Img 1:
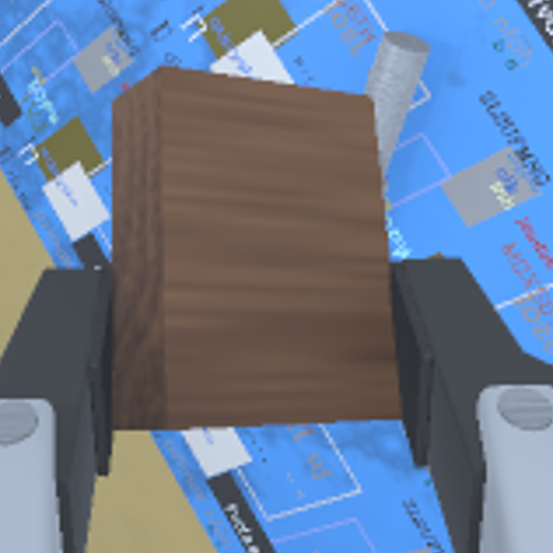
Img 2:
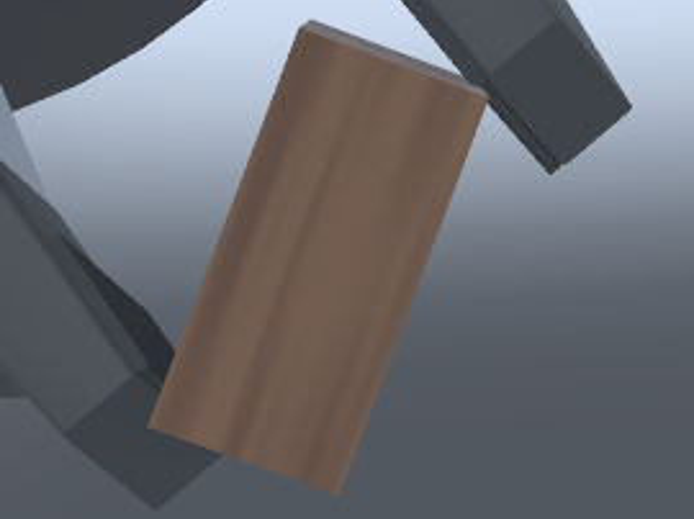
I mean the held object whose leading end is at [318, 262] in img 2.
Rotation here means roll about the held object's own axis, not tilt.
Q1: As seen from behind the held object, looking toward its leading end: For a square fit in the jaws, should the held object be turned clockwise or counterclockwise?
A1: Counterclockwise
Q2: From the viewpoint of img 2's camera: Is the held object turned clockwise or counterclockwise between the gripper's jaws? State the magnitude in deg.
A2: Counterclockwise, 29°
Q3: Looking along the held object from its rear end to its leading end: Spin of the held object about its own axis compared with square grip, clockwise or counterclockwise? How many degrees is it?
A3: Clockwise, 29°
